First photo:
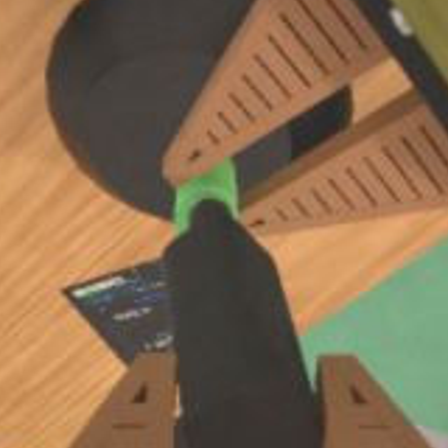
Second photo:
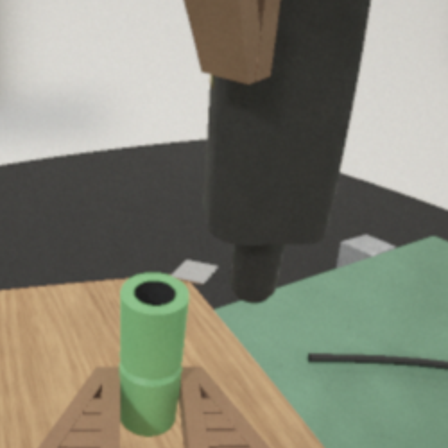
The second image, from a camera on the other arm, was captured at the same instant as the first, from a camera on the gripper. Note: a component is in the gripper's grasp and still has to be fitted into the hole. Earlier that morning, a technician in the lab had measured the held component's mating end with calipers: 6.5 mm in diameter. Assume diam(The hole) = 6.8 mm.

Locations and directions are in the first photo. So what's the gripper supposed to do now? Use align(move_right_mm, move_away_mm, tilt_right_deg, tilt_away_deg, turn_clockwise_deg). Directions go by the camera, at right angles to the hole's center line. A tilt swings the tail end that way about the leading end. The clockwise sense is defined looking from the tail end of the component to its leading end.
align(-0.4, 15.9, -6, 2, 0)

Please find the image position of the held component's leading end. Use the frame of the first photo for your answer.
x=208, y=213

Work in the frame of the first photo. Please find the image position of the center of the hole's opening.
x=207, y=265

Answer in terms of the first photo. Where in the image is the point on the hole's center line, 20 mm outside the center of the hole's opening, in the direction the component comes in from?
x=208, y=350

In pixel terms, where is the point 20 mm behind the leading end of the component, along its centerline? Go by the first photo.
x=226, y=297

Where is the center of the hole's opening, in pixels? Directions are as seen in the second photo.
x=154, y=292

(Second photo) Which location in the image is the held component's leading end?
x=251, y=290

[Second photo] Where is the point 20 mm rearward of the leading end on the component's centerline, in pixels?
x=271, y=164

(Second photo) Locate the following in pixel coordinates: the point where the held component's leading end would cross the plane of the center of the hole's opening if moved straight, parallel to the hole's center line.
x=243, y=334

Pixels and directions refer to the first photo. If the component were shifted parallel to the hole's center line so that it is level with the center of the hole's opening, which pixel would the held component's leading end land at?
x=208, y=183

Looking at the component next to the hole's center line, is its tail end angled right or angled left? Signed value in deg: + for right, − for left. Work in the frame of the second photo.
-1

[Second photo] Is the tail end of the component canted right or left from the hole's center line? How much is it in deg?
1 deg left
